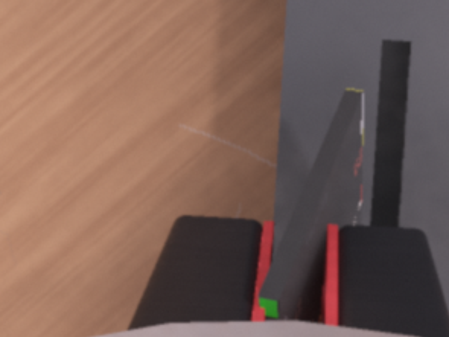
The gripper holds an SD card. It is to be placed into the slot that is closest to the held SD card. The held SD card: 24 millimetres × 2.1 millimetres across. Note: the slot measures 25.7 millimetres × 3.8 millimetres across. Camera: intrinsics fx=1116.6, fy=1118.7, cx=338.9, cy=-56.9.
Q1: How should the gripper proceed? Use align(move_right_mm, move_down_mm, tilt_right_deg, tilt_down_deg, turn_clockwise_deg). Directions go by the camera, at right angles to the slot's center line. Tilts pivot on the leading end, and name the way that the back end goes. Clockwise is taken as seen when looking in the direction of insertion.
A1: align(4.8, -1.6, 16, -27, 0)
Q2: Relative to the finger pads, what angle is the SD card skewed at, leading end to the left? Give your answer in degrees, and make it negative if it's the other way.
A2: -14
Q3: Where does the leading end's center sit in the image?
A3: [354, 166]
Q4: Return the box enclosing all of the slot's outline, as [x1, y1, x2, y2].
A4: [369, 39, 411, 238]
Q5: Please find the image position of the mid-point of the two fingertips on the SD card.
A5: [297, 271]
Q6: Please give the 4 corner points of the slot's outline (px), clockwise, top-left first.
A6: [382, 39], [411, 41], [398, 238], [369, 237]
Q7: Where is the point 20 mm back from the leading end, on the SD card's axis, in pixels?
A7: [307, 290]
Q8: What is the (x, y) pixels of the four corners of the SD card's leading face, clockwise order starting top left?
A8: [346, 87], [363, 90], [361, 238], [345, 235]
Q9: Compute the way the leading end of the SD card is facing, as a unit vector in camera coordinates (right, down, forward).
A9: [0.26, -0.50, 0.82]
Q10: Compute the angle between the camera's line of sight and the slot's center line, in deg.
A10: 13°
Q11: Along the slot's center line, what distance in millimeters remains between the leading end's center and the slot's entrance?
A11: Unclear when looking along the axis: roughly 0 to 9 mm. A look from the side would settle it.
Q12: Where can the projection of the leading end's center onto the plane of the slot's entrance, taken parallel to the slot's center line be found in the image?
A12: [352, 151]
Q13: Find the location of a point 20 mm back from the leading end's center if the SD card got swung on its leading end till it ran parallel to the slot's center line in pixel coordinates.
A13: [360, 213]
